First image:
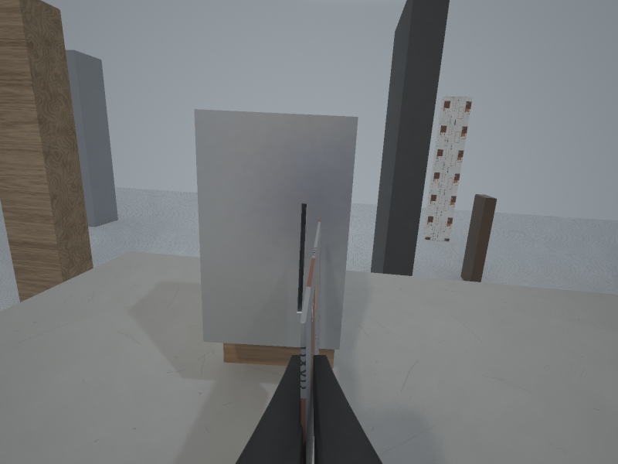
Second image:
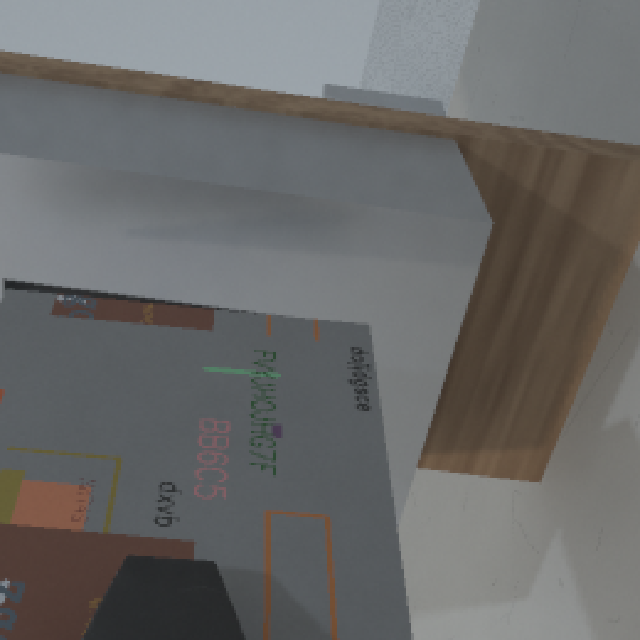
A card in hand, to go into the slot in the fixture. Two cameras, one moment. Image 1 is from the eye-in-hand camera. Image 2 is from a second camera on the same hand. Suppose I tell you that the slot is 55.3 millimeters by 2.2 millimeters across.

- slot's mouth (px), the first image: (301, 260)
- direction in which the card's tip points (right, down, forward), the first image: [0.07, -0.24, 0.97]
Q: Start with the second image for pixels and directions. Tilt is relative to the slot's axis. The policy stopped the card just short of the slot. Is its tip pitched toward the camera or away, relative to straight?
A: Its tip is pitched toward the camera.
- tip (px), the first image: (319, 279)
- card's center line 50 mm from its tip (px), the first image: (313, 344)
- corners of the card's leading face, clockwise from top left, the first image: (318, 221), (321, 222), (320, 332), (318, 332)
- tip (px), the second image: (188, 308)
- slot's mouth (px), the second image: (172, 309)
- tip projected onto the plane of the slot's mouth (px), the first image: (319, 266)
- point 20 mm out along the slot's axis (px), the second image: (165, 370)
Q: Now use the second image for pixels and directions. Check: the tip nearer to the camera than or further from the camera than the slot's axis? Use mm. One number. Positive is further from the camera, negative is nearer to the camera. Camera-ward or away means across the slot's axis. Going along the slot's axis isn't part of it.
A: -8.7
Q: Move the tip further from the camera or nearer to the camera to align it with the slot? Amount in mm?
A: further, 8.7 mm
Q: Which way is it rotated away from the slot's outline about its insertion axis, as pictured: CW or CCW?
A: CCW
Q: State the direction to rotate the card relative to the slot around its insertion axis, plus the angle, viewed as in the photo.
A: clockwise, 3°
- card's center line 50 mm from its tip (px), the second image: (162, 526)
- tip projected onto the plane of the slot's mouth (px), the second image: (192, 261)
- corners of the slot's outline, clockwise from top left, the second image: (5, 280), (336, 324), (334, 336), (5, 293)
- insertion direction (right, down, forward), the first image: [0.03, -0.25, 0.97]
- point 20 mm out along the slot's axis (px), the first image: (299, 276)
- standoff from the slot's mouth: 16.5 mm
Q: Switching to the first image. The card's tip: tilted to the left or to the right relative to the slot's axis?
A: right
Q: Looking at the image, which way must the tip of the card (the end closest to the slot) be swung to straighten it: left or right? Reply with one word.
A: left
